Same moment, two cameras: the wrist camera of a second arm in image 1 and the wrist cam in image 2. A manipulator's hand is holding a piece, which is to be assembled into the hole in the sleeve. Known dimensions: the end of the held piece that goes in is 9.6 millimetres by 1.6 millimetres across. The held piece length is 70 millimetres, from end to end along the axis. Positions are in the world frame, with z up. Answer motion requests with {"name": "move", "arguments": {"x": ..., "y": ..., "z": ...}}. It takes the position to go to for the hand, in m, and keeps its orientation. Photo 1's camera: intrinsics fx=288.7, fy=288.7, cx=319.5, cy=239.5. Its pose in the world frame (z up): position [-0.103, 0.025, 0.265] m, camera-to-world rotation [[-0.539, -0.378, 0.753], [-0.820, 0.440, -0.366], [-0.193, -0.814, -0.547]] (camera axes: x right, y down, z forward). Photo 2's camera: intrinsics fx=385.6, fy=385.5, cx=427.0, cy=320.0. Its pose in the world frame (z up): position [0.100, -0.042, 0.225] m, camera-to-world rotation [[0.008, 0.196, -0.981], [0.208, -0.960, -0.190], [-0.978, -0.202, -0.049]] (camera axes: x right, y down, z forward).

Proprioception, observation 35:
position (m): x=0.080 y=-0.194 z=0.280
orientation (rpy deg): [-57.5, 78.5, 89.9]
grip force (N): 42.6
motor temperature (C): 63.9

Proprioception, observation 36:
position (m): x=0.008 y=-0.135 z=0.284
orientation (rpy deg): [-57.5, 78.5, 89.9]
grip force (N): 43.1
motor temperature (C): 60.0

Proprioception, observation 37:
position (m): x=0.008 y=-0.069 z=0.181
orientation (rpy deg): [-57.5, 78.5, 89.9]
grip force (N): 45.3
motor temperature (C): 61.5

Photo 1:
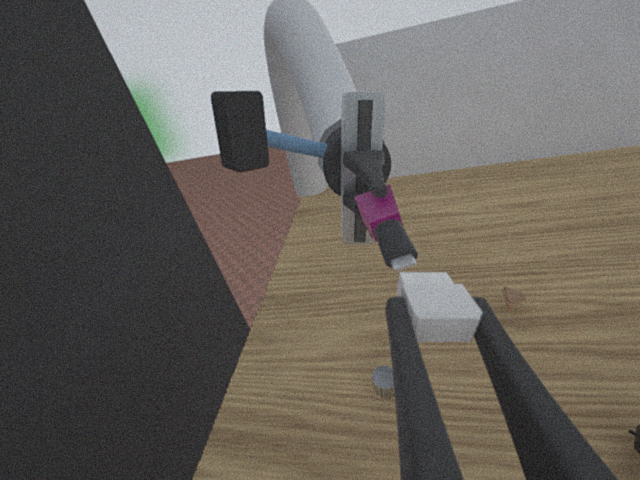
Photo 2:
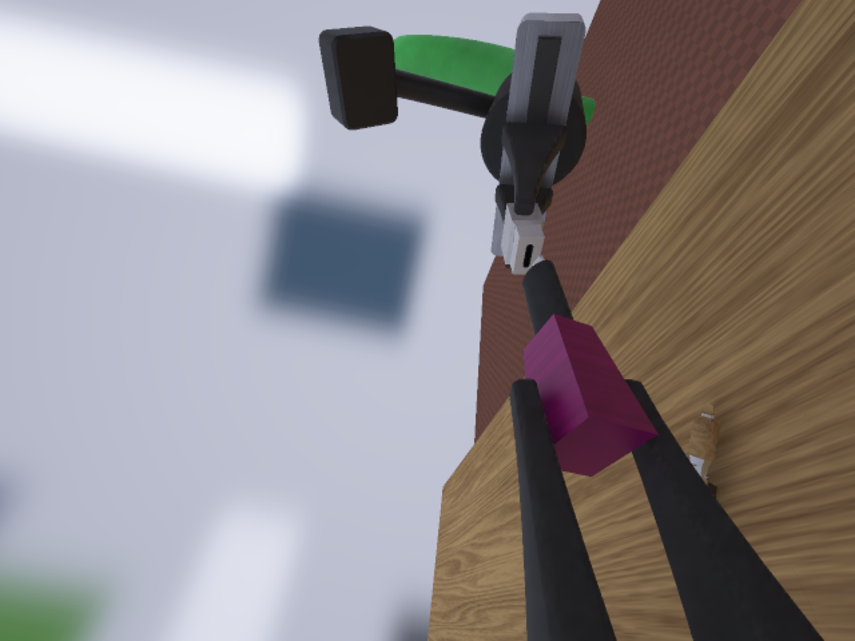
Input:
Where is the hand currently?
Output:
x=0.008 y=-0.069 z=0.181

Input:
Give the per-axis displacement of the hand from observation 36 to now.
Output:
x=0.000 y=0.066 z=-0.103

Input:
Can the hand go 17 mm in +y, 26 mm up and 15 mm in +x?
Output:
{"name": "move", "arguments": {"x": 0.023, "y": -0.052, "z": 0.207}}
